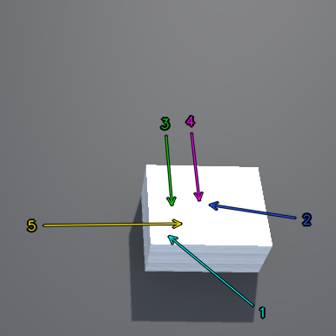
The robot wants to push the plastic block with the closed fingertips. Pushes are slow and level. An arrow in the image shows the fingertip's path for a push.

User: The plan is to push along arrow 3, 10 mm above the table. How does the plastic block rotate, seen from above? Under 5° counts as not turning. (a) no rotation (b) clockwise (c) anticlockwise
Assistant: c
